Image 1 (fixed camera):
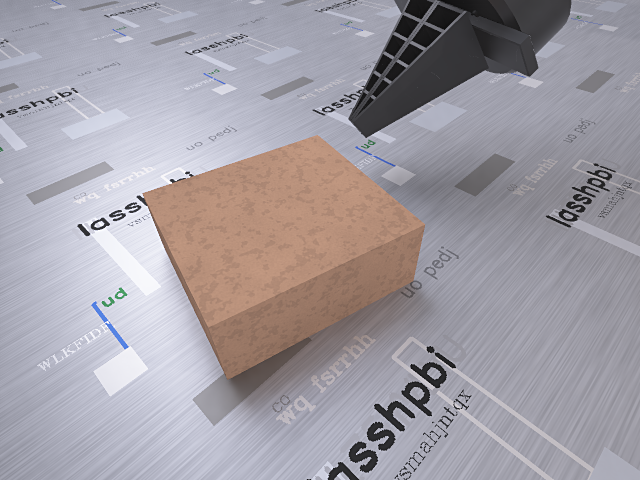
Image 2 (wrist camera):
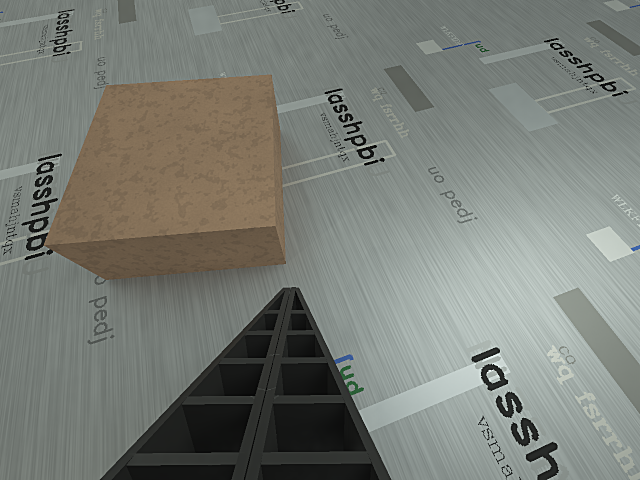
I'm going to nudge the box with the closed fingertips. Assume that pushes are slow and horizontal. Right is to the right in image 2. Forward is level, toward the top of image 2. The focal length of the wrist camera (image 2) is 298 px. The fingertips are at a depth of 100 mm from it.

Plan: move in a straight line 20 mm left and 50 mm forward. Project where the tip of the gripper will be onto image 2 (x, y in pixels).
(248, 187)

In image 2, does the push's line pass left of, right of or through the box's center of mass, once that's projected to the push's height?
Right of it

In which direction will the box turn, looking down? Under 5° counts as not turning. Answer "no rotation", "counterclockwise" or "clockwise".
counterclockwise
